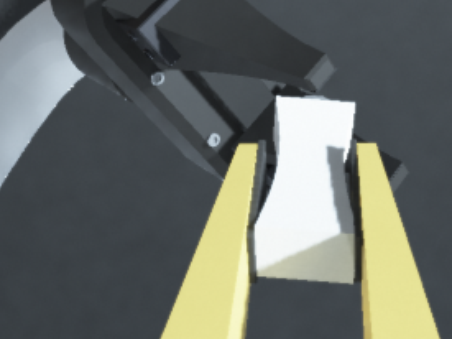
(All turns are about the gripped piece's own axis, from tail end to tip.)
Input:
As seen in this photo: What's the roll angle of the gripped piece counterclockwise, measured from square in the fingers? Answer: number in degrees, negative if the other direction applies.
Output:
-5
